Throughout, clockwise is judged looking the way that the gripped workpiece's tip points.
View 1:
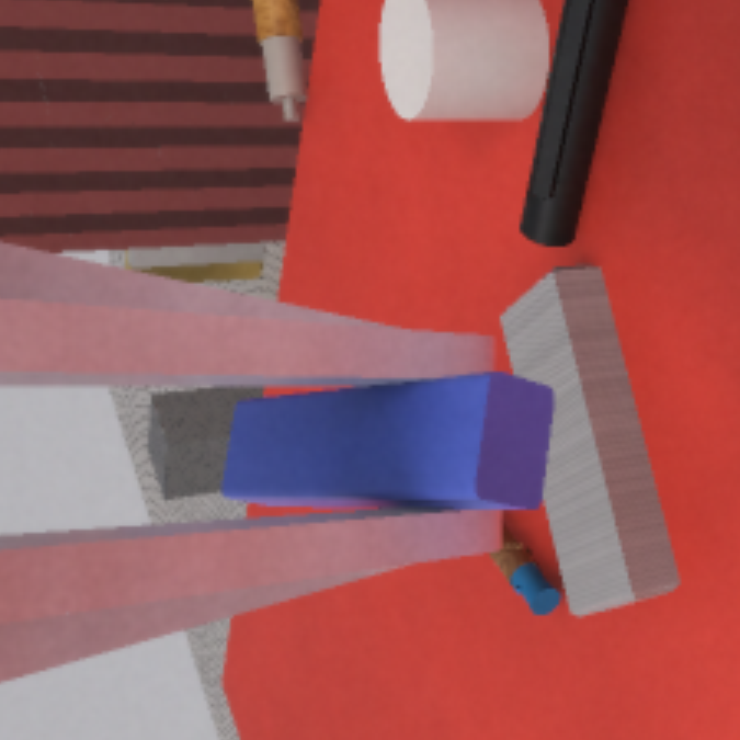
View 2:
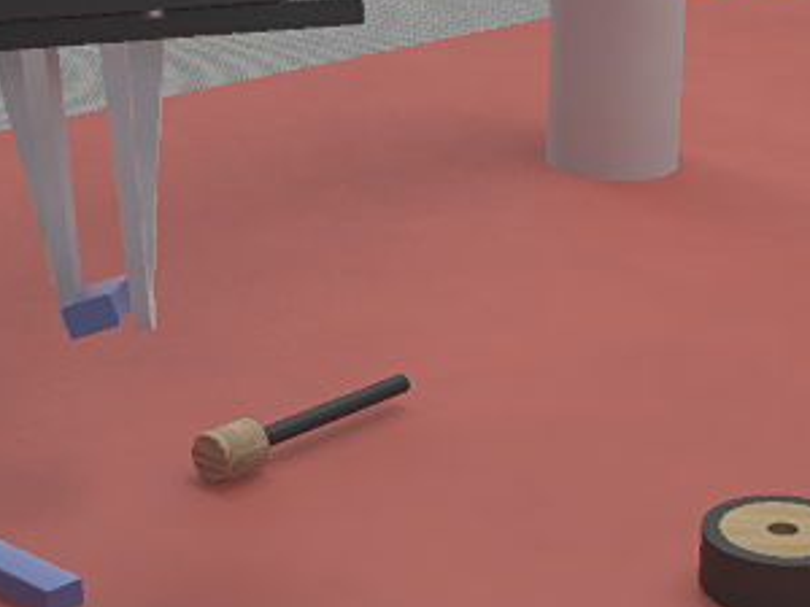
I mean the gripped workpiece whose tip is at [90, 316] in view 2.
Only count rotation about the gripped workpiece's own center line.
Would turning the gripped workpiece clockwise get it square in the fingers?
No
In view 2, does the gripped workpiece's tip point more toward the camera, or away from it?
Toward
